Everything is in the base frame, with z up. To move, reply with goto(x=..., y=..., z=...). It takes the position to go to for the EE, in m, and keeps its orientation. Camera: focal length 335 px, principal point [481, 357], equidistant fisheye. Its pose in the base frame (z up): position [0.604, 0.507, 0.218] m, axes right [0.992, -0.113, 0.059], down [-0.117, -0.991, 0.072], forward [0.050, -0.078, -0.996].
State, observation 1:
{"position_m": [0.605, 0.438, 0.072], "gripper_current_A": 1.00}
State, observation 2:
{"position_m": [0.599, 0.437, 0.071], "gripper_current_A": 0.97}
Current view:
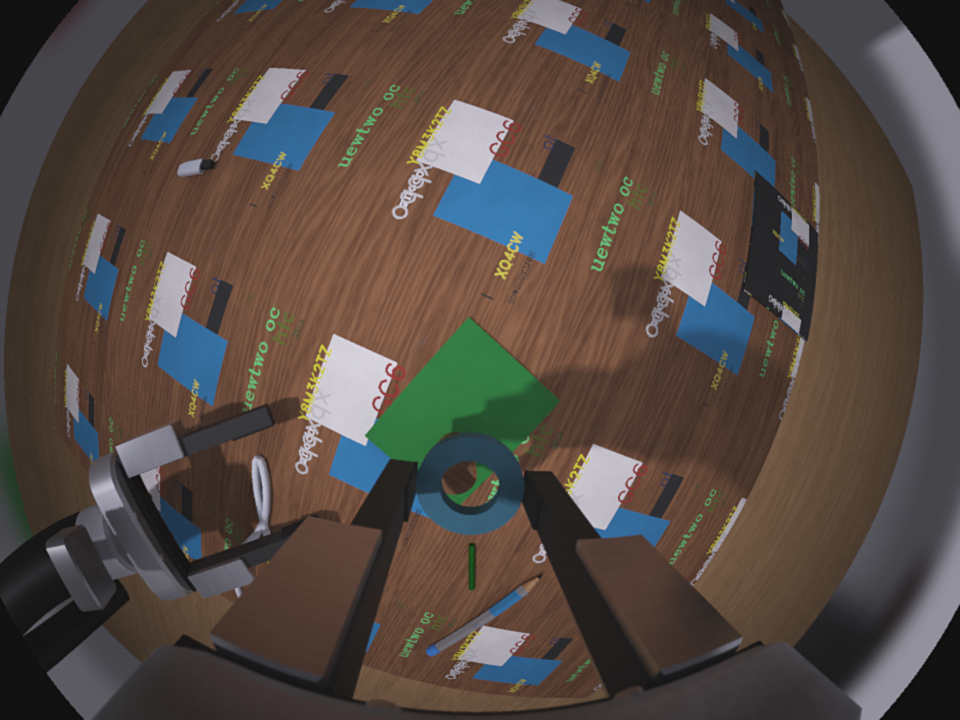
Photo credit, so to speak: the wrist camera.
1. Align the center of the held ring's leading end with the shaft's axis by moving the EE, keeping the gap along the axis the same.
goto(x=0.590, y=0.432, z=0.071)
